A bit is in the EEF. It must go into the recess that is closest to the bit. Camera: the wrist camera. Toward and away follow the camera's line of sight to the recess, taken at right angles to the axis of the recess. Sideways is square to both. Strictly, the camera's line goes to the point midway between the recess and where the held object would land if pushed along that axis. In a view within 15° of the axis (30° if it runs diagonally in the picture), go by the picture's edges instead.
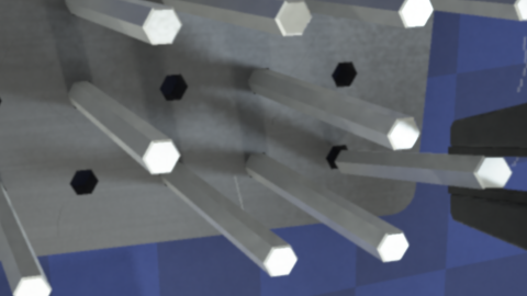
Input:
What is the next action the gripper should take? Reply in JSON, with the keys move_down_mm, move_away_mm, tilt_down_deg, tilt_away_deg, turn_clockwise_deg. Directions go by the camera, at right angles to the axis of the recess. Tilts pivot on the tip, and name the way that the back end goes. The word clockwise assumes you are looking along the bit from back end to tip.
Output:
{"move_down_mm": -0.1, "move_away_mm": 0.1, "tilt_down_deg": 8, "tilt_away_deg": 17, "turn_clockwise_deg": -4}
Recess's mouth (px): (338, 157)
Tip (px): (347, 161)
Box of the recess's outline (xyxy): [326, 144, 350, 169]
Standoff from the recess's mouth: 3 mm
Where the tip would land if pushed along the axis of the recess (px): (337, 157)
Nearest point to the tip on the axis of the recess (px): (348, 161)
